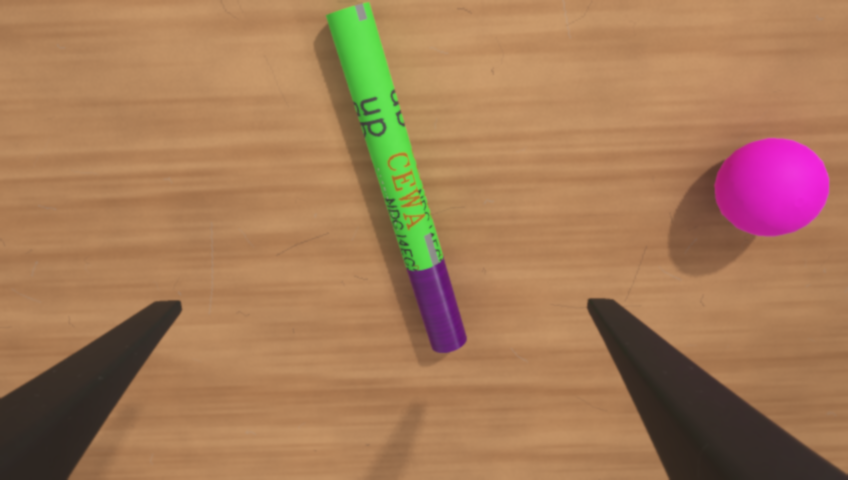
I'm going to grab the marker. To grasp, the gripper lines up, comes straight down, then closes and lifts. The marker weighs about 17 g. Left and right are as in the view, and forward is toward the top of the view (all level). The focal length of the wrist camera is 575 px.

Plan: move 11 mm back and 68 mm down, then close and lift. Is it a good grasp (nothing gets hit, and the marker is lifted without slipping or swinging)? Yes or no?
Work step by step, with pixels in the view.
Open fingertips: [253, 247] and [535, 246]
Their height above the table: 20 mm
Way in: clear.
Between the pads: nothing. They close 3 mm short of it.
Answer: No

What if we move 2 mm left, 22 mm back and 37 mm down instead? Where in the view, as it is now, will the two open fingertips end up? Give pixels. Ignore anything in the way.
[228, 312] and [547, 311]

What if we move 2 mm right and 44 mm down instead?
[238, 244] and [559, 243]
